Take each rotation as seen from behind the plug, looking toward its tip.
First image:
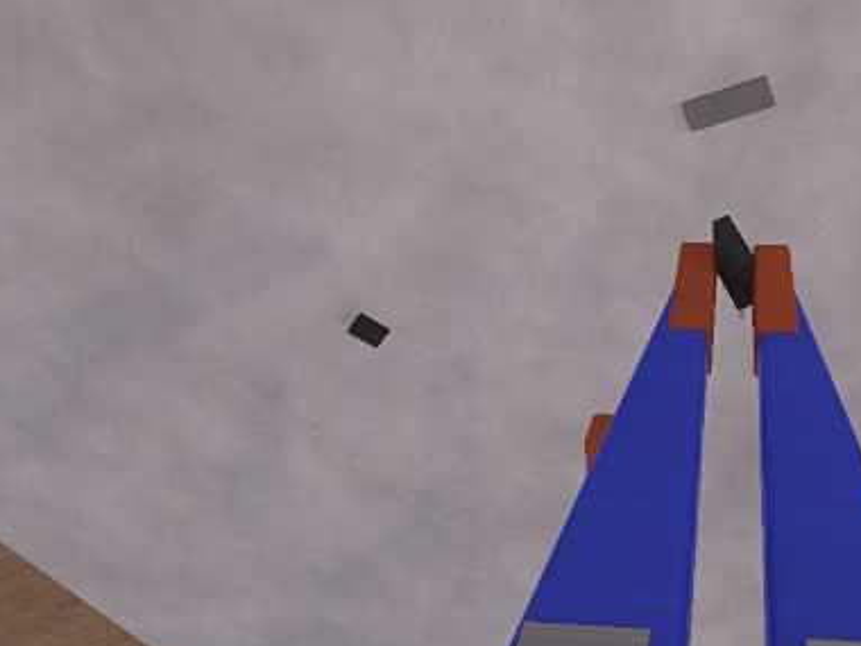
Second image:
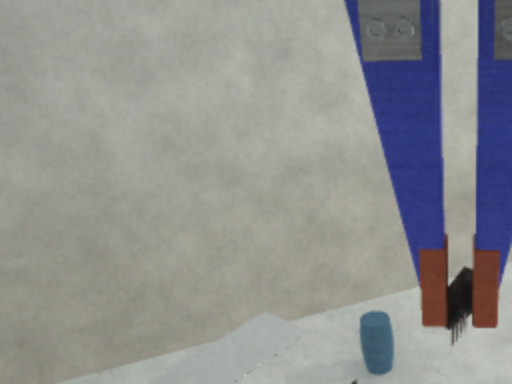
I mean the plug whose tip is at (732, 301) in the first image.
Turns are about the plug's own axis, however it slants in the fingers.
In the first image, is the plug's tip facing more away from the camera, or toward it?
Away
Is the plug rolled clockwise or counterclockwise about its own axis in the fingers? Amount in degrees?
27° counterclockwise
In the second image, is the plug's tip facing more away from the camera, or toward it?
Toward
